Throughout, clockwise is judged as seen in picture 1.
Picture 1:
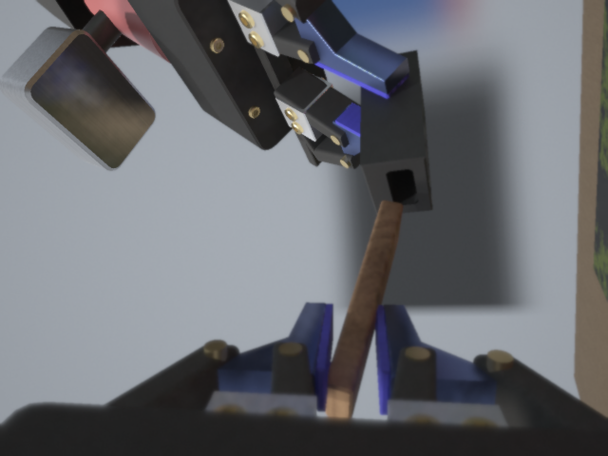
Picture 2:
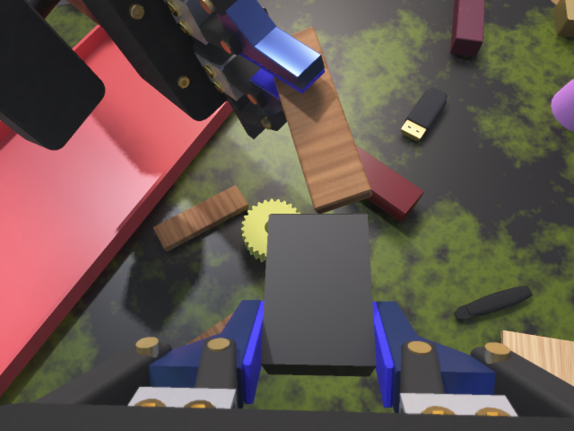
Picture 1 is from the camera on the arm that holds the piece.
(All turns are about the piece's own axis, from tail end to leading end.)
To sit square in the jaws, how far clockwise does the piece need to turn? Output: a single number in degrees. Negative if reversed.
-2
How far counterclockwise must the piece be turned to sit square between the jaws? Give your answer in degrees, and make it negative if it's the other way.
2
